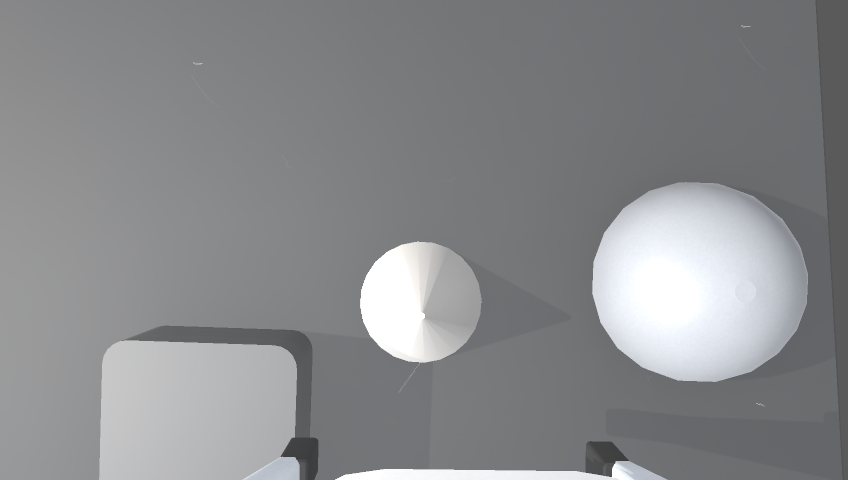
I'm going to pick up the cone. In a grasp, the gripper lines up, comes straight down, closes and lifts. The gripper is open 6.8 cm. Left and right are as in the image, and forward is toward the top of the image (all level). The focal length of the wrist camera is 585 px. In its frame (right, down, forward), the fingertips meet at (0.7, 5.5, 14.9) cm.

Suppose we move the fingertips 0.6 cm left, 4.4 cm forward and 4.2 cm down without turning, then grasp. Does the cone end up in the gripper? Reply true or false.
false
